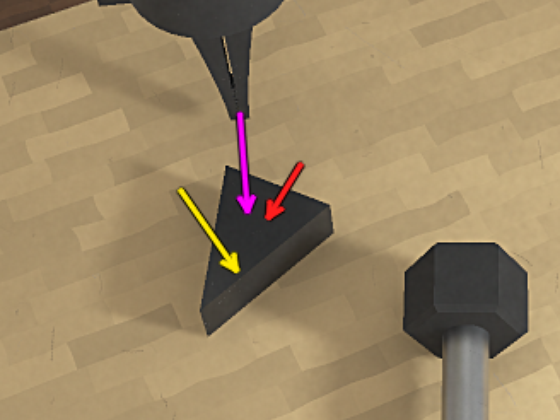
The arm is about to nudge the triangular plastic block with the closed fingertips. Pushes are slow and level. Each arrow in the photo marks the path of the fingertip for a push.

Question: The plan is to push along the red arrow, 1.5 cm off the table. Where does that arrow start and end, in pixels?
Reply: From [300, 164] to [268, 217]

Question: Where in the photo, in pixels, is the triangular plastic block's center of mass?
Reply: [255, 239]

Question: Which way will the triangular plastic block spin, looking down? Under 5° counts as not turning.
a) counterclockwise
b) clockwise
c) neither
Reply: c
